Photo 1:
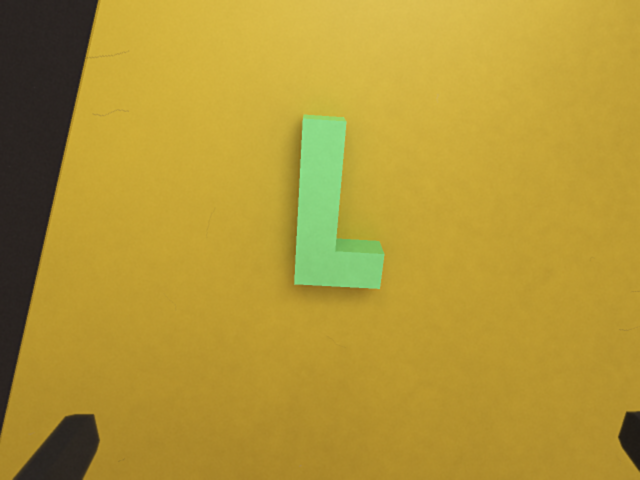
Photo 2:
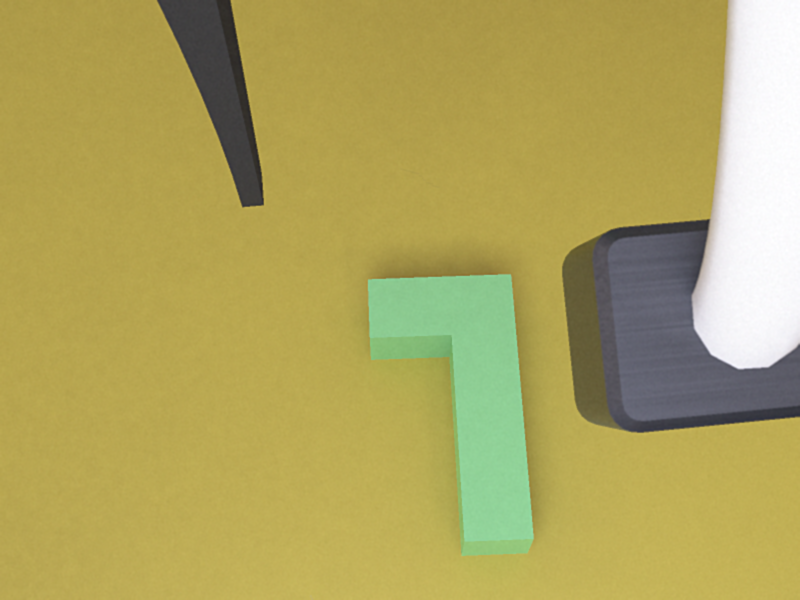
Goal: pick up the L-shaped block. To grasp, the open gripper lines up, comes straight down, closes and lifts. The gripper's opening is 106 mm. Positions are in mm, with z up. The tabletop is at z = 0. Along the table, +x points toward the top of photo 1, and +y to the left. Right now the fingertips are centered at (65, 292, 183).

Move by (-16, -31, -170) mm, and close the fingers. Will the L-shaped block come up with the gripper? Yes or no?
Yes

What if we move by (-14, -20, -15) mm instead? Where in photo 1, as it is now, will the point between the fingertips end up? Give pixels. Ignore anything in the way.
(437, 424)

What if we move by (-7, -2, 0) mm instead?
(369, 452)
